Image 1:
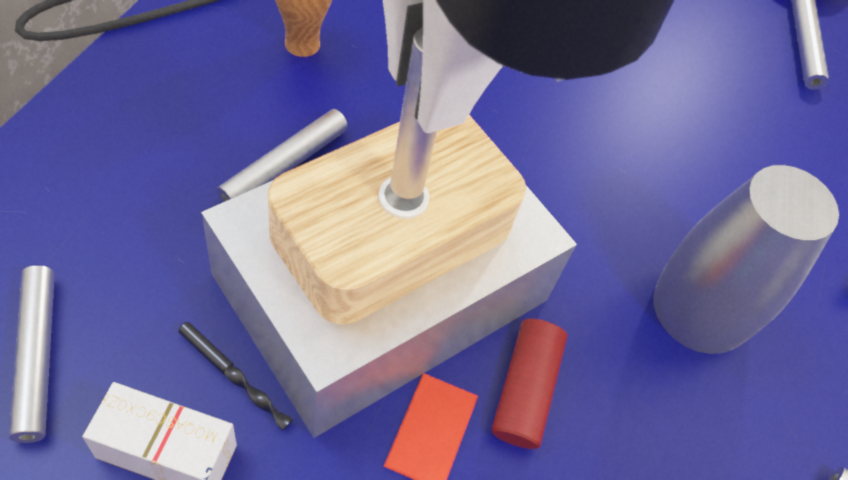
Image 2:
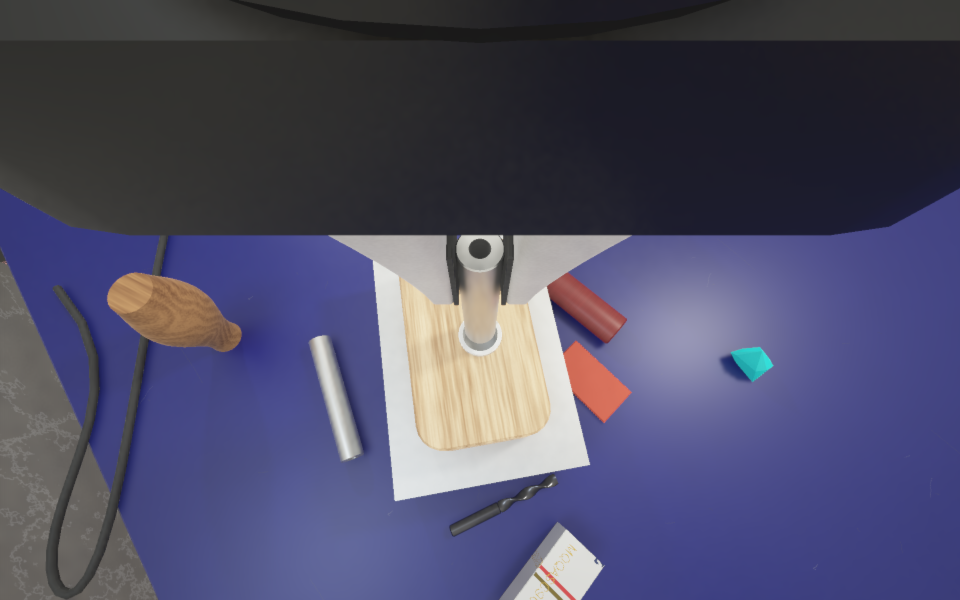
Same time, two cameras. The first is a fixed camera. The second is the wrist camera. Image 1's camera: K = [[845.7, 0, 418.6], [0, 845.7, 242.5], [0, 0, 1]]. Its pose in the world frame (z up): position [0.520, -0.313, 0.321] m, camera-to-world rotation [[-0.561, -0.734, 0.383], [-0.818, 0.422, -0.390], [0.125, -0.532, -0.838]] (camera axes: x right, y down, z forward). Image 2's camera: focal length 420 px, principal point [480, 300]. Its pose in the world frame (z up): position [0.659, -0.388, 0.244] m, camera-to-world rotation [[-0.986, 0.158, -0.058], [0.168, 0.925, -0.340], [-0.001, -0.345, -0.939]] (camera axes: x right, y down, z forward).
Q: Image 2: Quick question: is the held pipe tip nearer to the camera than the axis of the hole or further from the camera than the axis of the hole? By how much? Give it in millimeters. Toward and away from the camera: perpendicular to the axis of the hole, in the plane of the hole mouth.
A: 0.5 mm further

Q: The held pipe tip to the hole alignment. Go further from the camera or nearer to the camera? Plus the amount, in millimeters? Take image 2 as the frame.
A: 0.5 mm nearer

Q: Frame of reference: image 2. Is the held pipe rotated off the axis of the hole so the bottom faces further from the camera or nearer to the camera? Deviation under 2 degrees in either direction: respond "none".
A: none

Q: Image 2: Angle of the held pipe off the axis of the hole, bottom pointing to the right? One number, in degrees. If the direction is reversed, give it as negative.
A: 0

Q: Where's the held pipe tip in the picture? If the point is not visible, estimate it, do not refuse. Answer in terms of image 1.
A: [407, 184]

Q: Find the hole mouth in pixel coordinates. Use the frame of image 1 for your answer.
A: [404, 194]

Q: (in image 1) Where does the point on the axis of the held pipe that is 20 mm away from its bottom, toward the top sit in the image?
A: [414, 148]

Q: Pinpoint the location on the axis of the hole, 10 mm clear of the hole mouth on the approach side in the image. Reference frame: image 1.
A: [407, 178]

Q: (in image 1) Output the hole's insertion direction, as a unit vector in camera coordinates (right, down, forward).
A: [-0.13, 0.53, 0.84]

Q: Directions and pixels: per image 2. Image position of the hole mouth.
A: [480, 333]

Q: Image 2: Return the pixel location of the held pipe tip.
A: [480, 328]

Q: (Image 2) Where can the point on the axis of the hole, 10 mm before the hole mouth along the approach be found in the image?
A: [480, 326]

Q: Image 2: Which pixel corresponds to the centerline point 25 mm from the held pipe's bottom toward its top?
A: [480, 308]

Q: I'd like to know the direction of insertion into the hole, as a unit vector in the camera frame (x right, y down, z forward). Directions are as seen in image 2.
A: [0.00, 0.35, 0.94]

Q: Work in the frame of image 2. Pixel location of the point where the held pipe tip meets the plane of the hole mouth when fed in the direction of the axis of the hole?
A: [480, 332]

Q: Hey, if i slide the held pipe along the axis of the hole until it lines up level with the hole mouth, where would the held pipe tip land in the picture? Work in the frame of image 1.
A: [405, 194]

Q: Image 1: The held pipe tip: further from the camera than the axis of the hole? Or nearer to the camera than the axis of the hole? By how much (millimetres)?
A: 0.3 mm further
